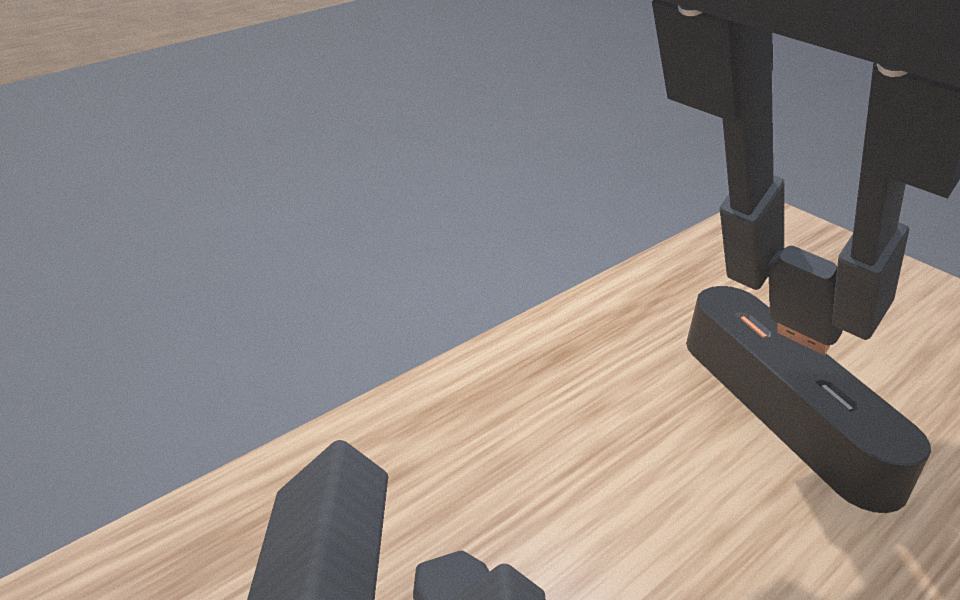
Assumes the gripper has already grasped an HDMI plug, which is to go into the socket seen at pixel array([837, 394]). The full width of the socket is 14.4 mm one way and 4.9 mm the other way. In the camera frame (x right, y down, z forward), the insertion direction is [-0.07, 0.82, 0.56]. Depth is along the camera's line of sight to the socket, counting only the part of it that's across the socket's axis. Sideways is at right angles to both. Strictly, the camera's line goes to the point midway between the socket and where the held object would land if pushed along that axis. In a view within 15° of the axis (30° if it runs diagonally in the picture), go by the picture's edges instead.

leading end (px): [804, 337]
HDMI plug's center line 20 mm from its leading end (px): [806, 303]
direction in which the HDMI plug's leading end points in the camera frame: [0.29, 0.47, 0.83]
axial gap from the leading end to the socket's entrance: 0.019 m
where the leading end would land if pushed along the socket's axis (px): [786, 390]
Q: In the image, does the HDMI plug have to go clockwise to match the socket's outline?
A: Yes.
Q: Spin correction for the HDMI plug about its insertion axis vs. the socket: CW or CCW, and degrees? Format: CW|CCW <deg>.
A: CW 24
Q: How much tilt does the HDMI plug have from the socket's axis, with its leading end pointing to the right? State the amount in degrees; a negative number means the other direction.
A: 6
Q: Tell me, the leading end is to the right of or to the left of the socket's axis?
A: left
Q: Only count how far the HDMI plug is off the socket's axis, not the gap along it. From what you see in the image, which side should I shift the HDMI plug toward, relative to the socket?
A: The right
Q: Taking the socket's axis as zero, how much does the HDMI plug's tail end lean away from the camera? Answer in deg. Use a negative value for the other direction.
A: -32
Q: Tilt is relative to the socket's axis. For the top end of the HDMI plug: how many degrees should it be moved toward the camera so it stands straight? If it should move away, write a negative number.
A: -32°
